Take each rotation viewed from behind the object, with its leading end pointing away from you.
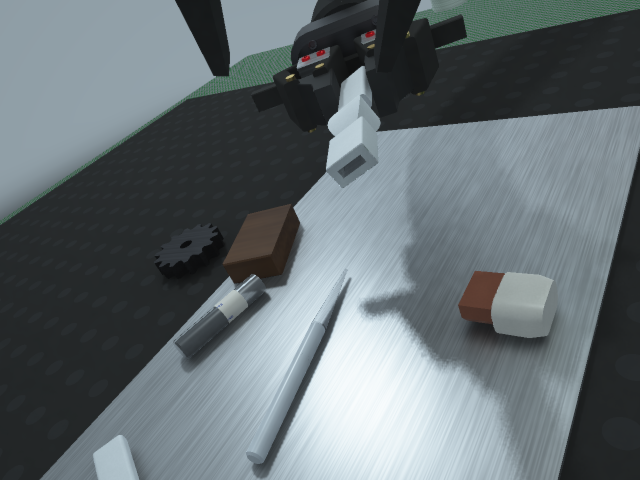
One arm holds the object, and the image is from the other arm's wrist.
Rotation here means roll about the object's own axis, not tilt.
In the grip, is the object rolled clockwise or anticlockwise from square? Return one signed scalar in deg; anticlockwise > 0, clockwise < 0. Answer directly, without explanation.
-21
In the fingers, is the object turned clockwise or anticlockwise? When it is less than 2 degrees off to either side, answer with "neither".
Clockwise
